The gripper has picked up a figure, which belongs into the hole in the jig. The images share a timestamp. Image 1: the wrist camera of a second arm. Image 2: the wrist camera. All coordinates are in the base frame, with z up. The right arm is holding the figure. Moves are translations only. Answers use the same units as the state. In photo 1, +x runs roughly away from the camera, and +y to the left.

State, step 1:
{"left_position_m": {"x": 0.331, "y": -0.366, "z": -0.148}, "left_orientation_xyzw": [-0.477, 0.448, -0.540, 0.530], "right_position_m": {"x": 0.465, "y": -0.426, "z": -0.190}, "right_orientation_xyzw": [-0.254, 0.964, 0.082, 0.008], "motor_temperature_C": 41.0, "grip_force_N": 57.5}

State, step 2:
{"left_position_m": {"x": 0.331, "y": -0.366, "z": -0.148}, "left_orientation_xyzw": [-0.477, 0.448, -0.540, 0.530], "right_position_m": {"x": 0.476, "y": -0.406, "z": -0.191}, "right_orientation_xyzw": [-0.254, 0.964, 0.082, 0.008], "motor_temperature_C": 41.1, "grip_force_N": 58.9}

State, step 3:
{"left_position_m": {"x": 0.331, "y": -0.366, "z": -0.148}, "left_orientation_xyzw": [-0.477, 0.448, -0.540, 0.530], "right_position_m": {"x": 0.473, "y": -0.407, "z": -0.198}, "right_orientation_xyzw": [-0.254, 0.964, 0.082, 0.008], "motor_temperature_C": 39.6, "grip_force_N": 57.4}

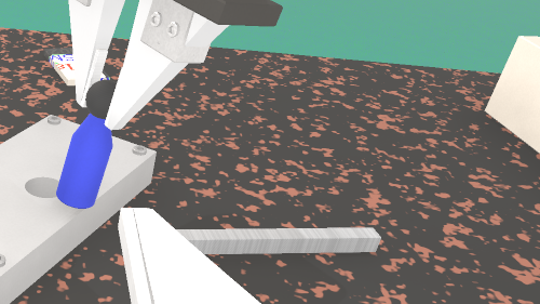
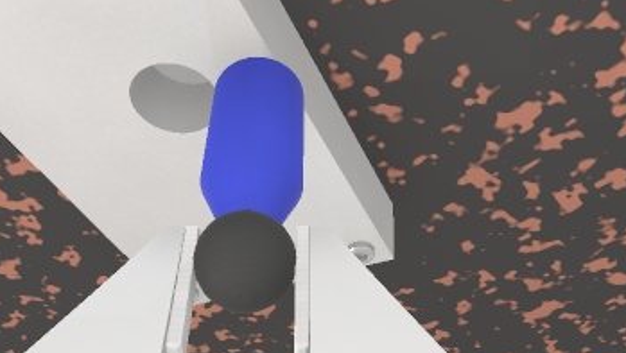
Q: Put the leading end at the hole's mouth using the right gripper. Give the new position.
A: {"x": 0.484, "y": -0.396, "z": -0.201}

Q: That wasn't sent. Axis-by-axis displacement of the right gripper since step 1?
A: {"x": 0.008, "y": 0.019, "z": -0.008}

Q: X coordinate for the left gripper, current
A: 0.331
